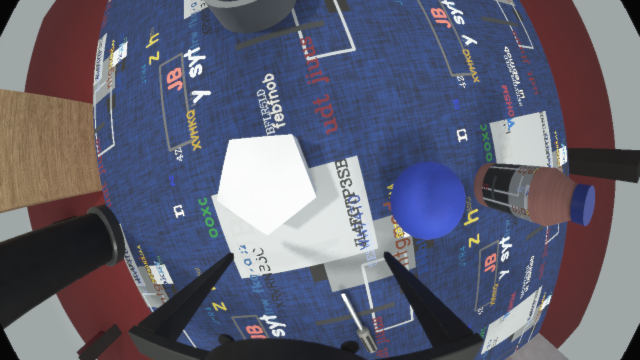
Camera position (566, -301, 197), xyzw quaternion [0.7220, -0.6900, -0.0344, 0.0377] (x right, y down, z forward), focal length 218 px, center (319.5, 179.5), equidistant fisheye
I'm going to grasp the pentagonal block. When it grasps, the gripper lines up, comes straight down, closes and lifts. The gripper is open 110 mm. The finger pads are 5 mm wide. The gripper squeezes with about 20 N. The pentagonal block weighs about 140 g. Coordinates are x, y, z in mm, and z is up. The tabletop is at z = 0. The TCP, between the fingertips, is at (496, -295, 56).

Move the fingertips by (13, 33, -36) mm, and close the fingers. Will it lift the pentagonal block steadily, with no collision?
No.

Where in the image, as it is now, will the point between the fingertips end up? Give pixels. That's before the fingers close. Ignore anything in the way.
(272, 222)

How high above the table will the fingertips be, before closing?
20 mm
